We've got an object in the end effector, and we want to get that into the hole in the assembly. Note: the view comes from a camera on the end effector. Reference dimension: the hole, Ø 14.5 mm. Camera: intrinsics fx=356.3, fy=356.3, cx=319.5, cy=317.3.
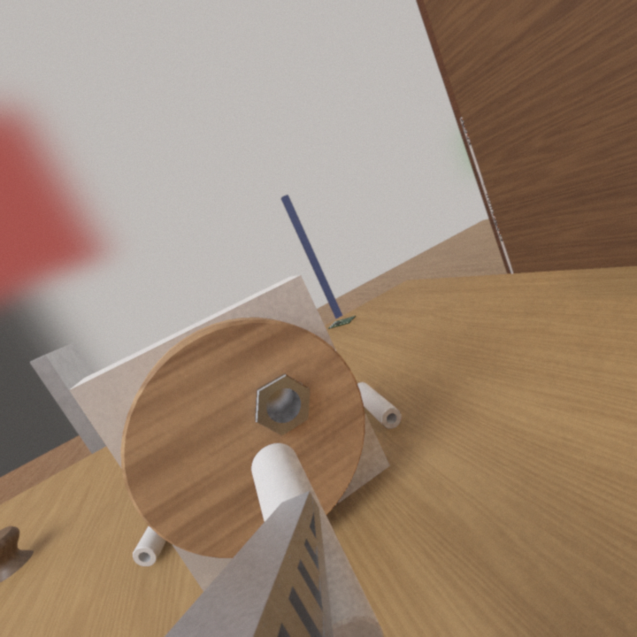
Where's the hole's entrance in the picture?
[283, 405]
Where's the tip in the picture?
[274, 464]
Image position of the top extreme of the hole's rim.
[283, 388]
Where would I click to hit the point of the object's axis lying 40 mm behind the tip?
[318, 584]
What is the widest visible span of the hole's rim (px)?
36 px
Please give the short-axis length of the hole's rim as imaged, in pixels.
32 px
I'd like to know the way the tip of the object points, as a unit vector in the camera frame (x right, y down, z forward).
[-0.32, -0.16, 0.93]
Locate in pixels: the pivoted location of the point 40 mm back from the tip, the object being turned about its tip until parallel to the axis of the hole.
[323, 563]
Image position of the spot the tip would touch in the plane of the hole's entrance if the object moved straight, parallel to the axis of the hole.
[251, 416]
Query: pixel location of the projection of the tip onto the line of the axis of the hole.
[318, 447]
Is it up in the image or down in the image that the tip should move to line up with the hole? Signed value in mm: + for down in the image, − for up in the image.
-3
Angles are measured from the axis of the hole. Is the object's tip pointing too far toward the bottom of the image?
No
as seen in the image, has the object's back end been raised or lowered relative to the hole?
it's been lowered.
